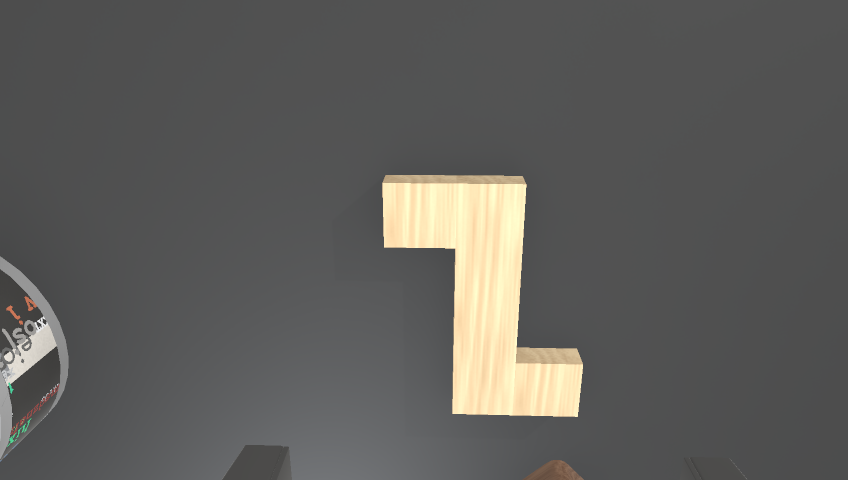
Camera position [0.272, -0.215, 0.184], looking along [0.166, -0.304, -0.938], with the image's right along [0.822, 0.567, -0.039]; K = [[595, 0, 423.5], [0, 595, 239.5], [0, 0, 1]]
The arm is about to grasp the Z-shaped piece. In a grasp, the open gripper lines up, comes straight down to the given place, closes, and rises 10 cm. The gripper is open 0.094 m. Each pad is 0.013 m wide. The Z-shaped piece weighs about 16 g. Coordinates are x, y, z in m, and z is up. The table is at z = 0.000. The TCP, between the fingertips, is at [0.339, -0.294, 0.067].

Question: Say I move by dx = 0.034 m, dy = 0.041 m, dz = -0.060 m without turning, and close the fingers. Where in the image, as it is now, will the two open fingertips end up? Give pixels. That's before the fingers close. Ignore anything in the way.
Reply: [489, 306] and [780, 312]

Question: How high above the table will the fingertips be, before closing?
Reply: 0.007 m

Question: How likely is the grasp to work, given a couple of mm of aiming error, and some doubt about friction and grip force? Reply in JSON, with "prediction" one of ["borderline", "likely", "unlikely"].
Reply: {"prediction": "unlikely"}

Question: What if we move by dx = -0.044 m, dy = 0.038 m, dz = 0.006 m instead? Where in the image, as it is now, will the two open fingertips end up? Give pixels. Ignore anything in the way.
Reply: [190, 261] and [656, 269]
